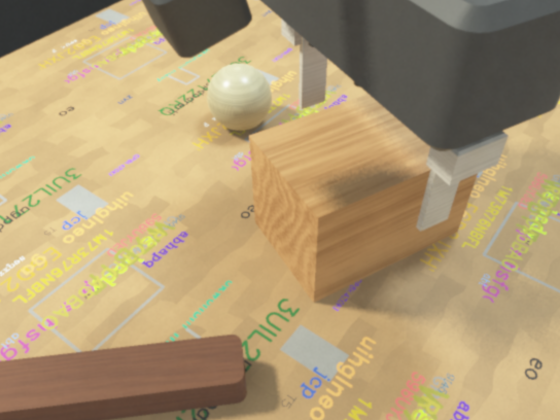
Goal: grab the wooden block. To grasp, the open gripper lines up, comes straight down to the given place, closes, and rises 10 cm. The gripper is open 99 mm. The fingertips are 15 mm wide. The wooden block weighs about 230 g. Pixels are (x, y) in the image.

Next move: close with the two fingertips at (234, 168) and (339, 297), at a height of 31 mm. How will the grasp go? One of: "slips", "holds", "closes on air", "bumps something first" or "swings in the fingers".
holds
